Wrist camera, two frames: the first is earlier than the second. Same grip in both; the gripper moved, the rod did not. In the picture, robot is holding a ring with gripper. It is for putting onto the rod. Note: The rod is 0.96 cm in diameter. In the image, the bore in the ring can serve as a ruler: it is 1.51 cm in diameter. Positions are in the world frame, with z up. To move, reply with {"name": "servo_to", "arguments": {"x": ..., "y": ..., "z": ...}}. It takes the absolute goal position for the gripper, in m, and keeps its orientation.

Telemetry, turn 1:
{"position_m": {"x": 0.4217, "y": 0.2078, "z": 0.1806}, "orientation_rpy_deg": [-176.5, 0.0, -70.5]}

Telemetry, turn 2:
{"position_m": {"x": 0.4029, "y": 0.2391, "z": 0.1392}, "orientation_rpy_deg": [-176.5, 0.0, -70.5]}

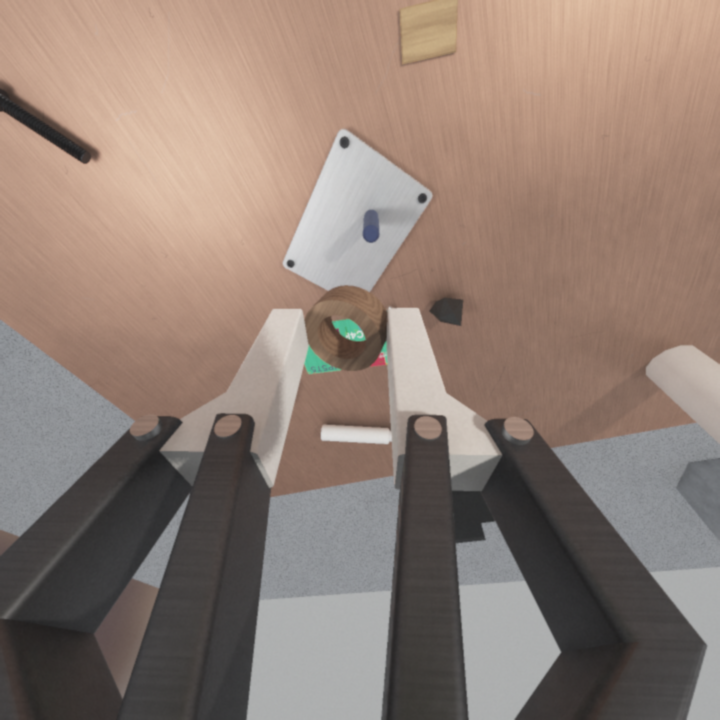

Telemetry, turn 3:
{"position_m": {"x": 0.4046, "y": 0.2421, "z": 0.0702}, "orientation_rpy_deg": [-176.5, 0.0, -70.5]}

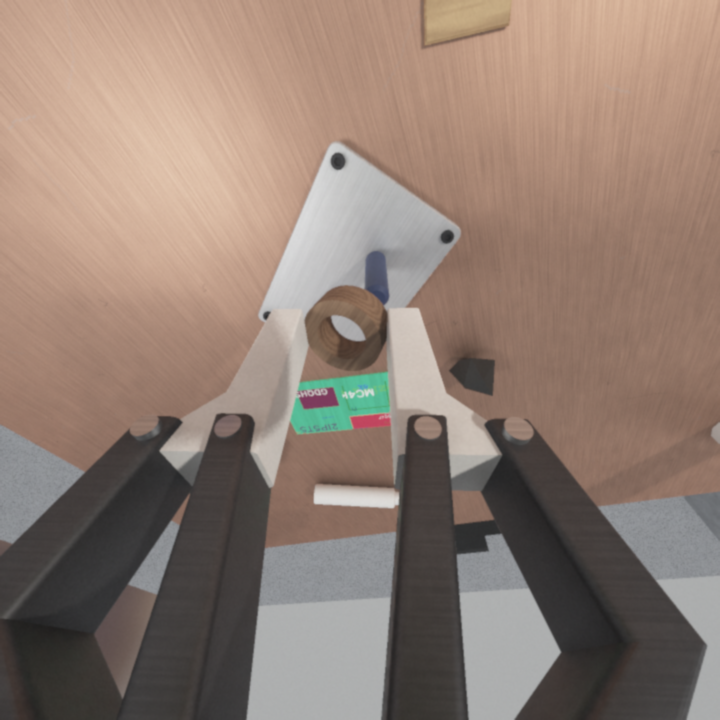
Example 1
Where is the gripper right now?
{"x": 0.4046, "y": 0.2421, "z": 0.0702}
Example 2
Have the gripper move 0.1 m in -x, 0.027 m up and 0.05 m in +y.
{"name": "servo_to", "arguments": {"x": 0.3046, "y": 0.2921, "z": 0.0972}}
